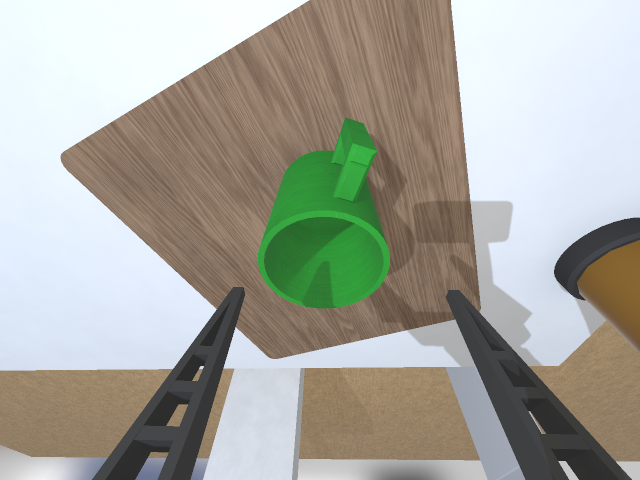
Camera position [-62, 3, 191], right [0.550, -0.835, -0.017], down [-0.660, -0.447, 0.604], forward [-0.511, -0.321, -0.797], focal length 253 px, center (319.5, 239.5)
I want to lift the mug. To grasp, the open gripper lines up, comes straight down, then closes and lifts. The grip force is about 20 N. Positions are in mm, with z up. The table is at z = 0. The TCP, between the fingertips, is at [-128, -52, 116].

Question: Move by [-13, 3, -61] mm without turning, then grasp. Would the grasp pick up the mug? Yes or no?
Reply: Yes

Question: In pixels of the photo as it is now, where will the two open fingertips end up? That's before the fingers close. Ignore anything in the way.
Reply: [255, 228] and [391, 229]

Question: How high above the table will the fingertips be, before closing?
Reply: 56 mm

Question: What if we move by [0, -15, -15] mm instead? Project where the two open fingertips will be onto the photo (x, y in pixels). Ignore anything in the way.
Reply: [279, 279] and [456, 282]

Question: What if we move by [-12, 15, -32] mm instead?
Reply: [224, 246] and [387, 248]

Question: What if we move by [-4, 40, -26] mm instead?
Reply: [176, 222] and [362, 224]

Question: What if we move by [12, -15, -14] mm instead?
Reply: [290, 267] and [477, 269]
